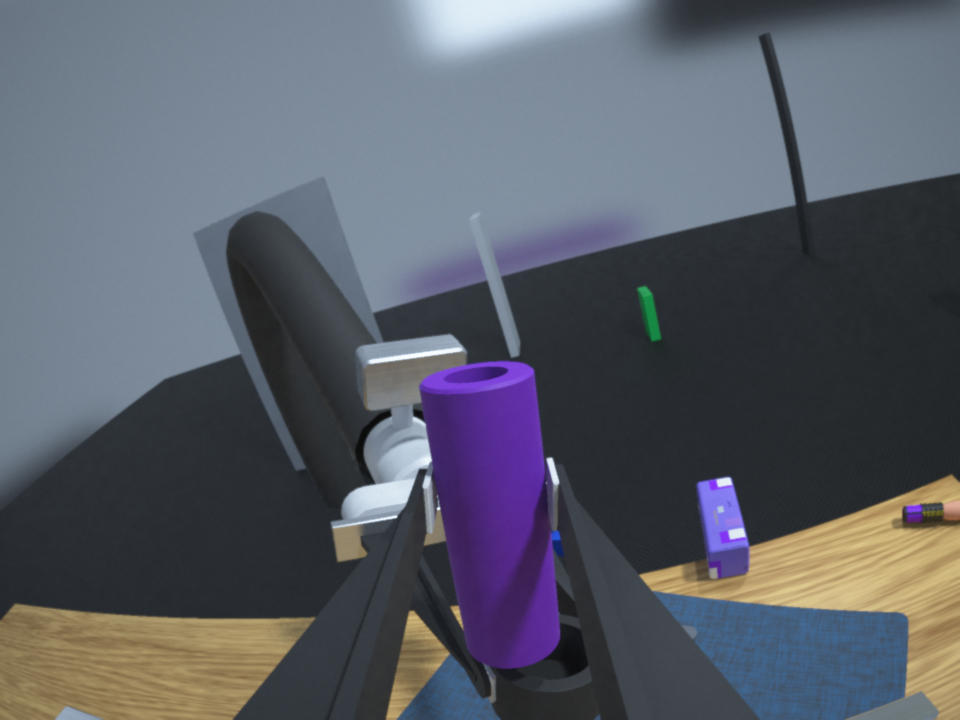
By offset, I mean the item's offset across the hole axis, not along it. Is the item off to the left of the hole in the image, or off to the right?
It's off to the left.
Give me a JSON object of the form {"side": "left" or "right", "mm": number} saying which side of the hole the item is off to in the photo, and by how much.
{"side": "left", "mm": 14}
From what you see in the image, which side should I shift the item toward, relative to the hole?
The right
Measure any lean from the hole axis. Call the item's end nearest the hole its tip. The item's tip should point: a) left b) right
a
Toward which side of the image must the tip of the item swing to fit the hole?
Left
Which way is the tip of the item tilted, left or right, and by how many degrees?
Right, 6 degrees
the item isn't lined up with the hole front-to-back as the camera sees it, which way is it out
forward, toward the camera
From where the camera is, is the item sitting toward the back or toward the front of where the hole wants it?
front
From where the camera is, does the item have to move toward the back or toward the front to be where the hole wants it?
back
